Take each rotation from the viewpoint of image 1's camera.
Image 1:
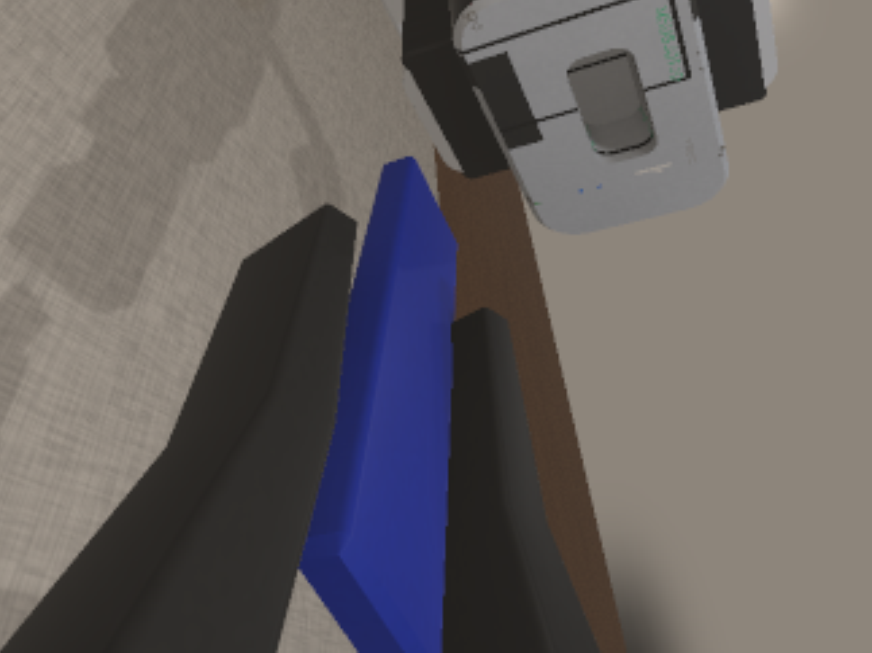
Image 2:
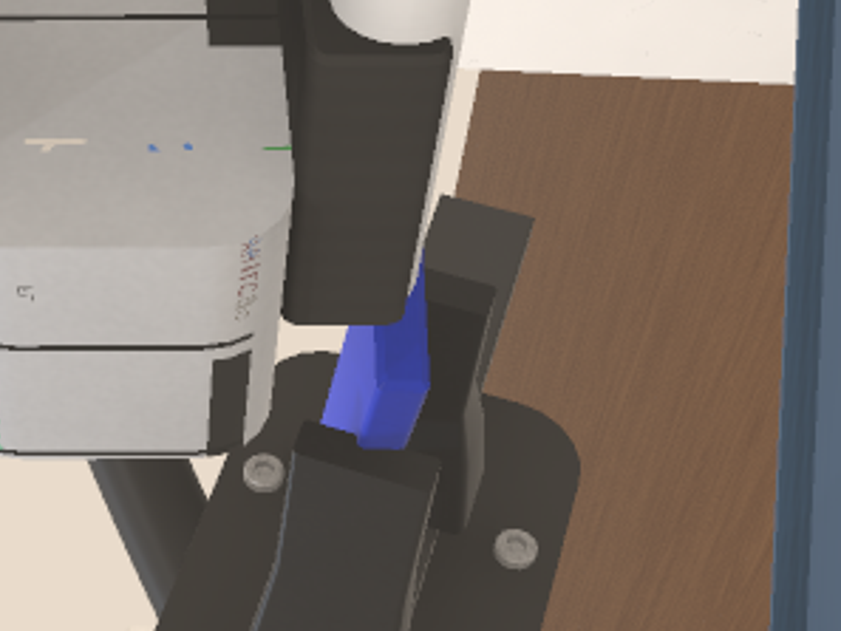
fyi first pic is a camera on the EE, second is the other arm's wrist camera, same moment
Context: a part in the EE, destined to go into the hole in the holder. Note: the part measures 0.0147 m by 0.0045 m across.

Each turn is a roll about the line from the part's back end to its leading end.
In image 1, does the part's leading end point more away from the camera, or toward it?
away

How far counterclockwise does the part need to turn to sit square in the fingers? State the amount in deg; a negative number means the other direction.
20
